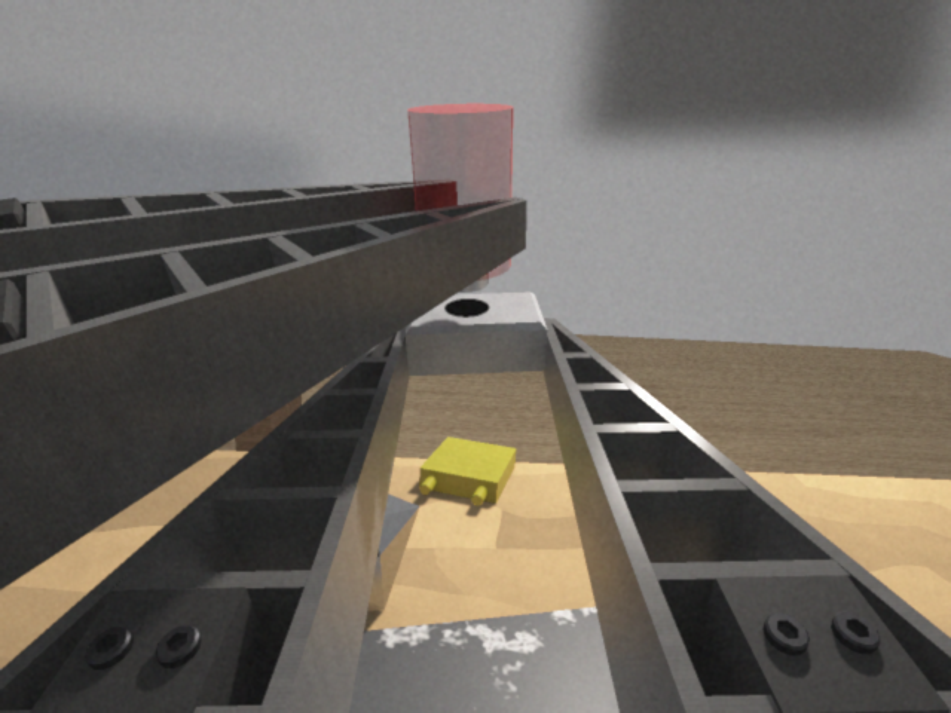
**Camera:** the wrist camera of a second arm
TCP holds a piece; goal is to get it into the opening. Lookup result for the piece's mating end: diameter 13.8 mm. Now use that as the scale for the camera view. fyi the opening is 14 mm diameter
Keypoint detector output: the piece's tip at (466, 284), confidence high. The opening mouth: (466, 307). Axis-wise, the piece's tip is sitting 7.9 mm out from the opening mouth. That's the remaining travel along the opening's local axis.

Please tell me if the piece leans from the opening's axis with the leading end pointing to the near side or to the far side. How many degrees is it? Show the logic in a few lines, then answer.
If it were straight, the piece would be seen about 67° from end-on
It's seen about 67° from end-on
Its back end leans 67 - 67 = 0°
Answer: 0°
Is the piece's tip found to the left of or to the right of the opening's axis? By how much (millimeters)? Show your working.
Leading end at (466, 284), opening at (466, 307)
Gap along the axis ≈ 7.9 mm
Pushed straight in, it lands at (466, 307)
Its miss has a component of 0.0 px right
Scale that way ≈ 3.21 px/mm
Offset = 0.0 / 3.21 = 0.0 mm
Answer: 0.0 mm
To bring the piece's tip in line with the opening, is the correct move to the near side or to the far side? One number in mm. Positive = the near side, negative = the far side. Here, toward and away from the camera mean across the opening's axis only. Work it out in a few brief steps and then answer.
Leading end at (466, 284), opening at (466, 307)
Gap along the axis ≈ 7.9 mm
Pushed straight in, it lands at (466, 307)
Its miss has a component of 0.0 px to the near side
Scale that way ≈ 1.38 px/mm
Offset = 0.0 / 1.38 = 0.0 mm
Answer: 0.0
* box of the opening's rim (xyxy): [444, 298, 489, 317]
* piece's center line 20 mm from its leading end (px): (464, 218)
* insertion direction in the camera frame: [0.02, 0.86, 0.51]
